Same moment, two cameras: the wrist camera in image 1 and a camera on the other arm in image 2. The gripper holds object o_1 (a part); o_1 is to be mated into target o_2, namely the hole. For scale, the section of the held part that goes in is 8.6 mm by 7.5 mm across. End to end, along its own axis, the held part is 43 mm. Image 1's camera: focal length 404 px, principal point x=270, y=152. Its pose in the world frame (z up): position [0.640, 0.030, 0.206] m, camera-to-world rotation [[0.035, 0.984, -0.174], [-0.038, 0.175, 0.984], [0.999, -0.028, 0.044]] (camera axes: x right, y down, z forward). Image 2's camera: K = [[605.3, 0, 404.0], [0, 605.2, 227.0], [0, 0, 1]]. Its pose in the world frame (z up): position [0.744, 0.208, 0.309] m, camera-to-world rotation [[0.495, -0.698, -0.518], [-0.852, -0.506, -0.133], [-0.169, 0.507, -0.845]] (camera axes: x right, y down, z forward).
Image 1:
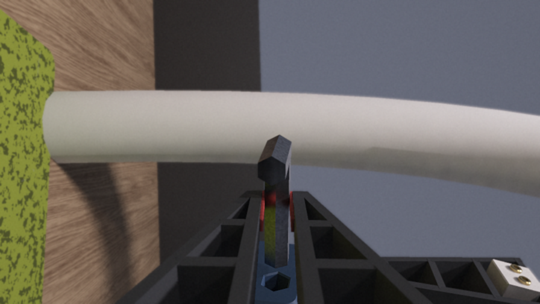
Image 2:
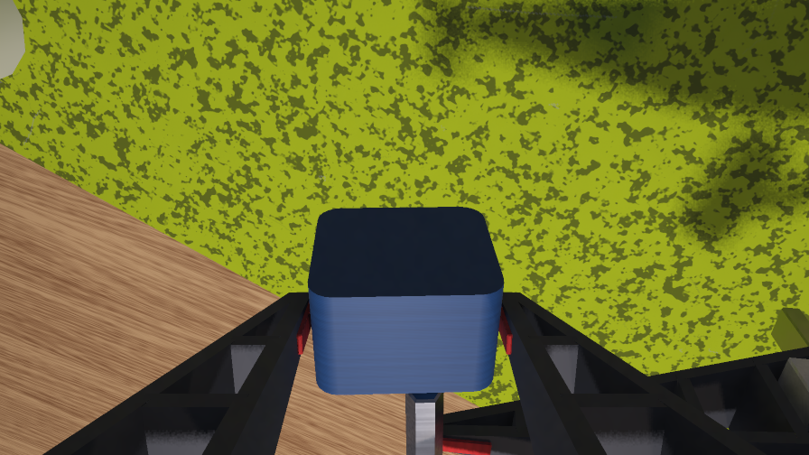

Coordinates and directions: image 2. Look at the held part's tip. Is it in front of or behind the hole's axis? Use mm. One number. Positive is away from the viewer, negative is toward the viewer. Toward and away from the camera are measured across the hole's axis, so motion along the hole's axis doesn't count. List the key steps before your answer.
Image 2: tip at x=424, y=388, hole at x=434, y=367
Image 1: tip at x=276, y=261, hole at x=275, y=281
Let g be the gap along the axis, d the offset away from image 2's camera, and s the offset to the right in image 2
s ≈ -2.0 mm
In image 2 it looks 4.7 mm out along the axis: 0.73 g - 0.68 d - 0.01 s = 4.7
In image 1 it looks 0.2 mm across the axis (right is positive): -1.0 d - 0.03 s = 0.2
Solving: g = 6.3 mm, d = -0.1 mm
So: -0.1
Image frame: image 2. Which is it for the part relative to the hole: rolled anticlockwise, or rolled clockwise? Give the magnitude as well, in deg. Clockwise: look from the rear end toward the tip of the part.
1 degree anticlockwise
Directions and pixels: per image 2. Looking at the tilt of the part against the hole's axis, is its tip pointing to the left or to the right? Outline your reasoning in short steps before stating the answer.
Tip at x=424, y=388
20 mm back along its center line: x=424, y=449
If it were straight, that would be at x=422, y=449
The difference has a component of 2.2 px to the right
At about 4.21 px/mm, that's 2.2 / 4.21 = 0.5 mm
Its rear end leans asin(0.5 / 20) = 1° that way, so its tip points to the left
So: left
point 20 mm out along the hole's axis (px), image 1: x=276, y=228
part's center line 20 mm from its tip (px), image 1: x=277, y=208
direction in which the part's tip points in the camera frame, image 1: [0.00, 0.93, 0.36]
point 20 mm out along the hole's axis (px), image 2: x=431, y=431
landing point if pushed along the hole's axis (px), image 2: x=425, y=367
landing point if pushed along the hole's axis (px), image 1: x=276, y=277
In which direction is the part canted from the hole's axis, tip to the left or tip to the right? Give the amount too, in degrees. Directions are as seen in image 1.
0 degrees
